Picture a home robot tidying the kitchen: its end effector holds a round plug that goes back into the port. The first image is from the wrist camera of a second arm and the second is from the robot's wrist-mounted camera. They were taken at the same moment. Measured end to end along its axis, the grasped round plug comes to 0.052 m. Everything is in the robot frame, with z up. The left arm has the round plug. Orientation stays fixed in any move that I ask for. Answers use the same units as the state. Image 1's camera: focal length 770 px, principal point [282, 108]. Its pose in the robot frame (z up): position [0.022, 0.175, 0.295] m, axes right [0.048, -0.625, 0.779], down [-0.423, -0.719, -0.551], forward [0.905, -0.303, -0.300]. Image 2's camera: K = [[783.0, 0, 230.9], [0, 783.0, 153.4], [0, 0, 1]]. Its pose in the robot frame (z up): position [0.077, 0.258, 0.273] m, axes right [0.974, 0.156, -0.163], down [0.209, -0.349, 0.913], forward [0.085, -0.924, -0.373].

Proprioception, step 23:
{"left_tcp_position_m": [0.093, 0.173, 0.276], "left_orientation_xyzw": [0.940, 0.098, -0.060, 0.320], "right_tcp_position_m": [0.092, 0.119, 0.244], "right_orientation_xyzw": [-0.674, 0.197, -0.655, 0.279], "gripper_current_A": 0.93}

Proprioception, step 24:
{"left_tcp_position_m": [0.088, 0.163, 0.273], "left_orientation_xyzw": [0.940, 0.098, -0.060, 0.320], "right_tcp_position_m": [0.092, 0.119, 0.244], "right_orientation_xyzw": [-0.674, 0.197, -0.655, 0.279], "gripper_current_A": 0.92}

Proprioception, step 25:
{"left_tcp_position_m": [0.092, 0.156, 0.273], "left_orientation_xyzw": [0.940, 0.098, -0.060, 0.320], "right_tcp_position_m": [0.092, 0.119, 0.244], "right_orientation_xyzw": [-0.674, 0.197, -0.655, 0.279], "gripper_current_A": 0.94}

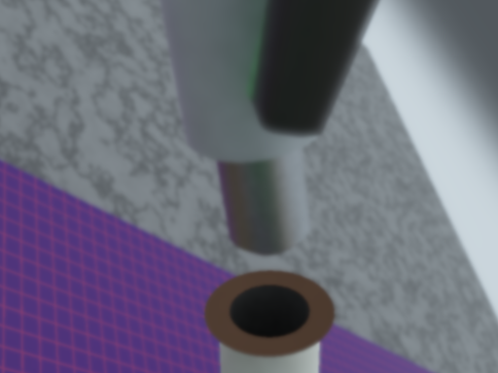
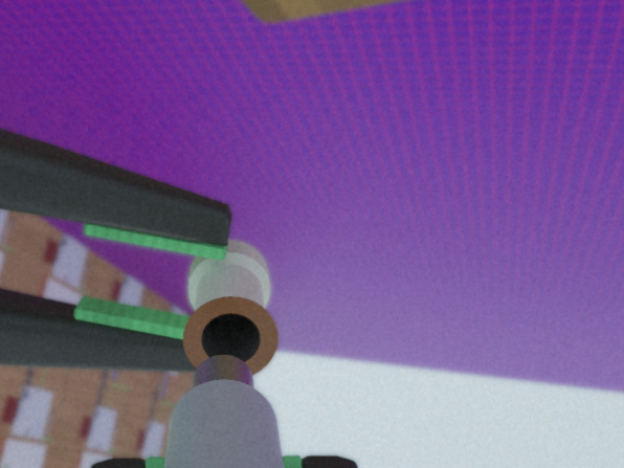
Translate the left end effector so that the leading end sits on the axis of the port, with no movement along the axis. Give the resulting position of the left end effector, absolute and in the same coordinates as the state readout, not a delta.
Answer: [0.093, 0.156, 0.273]

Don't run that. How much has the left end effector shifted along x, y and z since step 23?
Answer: [-0.001, -0.017, -0.003]

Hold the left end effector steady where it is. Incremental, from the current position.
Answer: [0.000, 0.000, 0.000]
